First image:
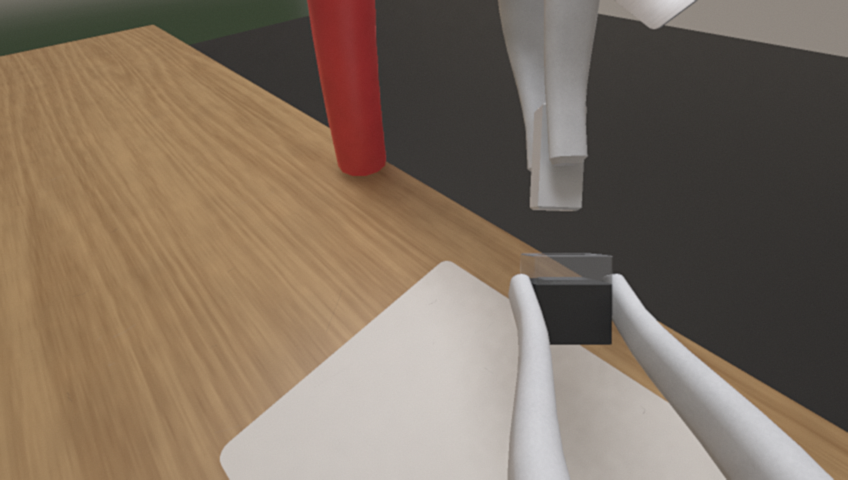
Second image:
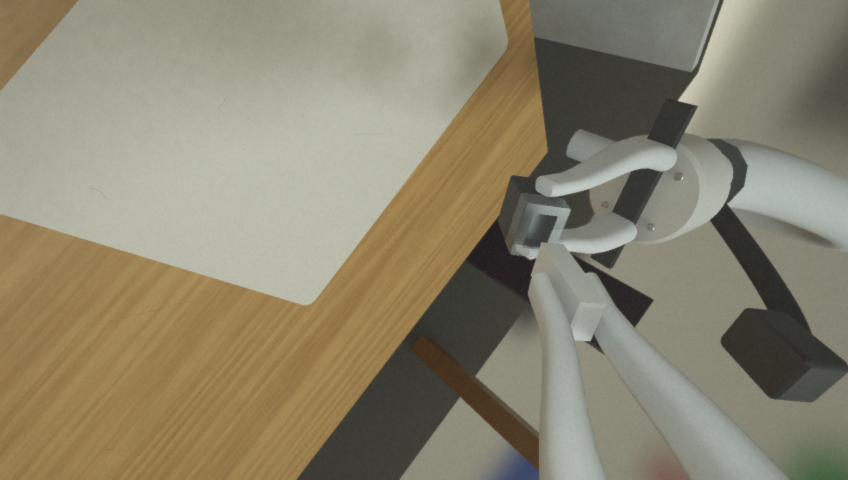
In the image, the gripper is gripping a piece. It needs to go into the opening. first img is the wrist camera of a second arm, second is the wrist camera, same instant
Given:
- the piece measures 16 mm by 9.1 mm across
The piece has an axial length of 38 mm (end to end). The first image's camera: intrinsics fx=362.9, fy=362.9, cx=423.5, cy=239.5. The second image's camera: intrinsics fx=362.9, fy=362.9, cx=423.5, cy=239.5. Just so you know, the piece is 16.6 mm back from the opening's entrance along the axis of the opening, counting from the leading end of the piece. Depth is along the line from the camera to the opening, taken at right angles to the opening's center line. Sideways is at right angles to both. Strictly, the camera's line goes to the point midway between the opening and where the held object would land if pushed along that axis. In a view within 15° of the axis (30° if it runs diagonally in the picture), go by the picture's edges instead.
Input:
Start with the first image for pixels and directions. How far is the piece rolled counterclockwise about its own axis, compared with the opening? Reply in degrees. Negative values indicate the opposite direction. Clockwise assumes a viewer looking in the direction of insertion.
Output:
2.3

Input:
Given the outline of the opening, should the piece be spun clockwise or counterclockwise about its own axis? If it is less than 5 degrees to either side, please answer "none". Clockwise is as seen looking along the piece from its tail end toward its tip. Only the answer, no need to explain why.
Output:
none

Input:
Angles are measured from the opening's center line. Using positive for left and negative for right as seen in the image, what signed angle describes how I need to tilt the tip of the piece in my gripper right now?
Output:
-2.6°

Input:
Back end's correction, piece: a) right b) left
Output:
b

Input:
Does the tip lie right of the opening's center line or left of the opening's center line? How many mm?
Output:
3.1 mm left

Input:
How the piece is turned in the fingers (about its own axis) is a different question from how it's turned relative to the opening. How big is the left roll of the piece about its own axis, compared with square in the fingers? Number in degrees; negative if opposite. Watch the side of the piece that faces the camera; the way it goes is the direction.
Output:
6.0
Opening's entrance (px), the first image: (563, 254)
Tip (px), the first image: (554, 210)
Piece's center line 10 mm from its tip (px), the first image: (555, 183)
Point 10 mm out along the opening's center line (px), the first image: (563, 227)
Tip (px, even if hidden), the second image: (545, 258)
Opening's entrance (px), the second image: (539, 232)
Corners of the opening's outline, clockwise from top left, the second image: (533, 213), (558, 216), (544, 250), (521, 247)
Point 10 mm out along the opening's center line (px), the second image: (546, 244)
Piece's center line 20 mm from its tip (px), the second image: (564, 289)
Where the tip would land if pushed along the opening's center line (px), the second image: (534, 237)
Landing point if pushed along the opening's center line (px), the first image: (554, 254)

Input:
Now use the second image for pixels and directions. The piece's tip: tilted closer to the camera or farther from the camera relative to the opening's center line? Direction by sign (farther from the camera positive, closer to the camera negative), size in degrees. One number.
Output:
0.3
